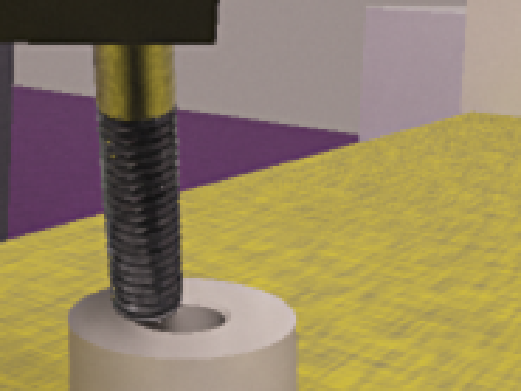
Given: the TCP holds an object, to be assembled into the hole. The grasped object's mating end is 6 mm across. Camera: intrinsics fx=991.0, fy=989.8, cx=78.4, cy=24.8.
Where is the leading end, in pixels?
(146, 299)
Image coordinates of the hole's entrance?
(180, 314)
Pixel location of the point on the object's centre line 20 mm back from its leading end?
(135, 79)
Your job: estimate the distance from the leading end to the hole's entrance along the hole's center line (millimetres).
1.1 mm
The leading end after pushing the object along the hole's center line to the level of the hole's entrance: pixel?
(147, 313)
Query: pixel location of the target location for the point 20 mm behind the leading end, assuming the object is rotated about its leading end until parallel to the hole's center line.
(140, 52)
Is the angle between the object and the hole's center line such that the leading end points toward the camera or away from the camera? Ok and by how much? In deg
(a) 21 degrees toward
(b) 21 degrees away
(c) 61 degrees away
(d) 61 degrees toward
b
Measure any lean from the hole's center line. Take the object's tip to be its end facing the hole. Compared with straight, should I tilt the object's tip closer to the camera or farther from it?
Closer to the camera.
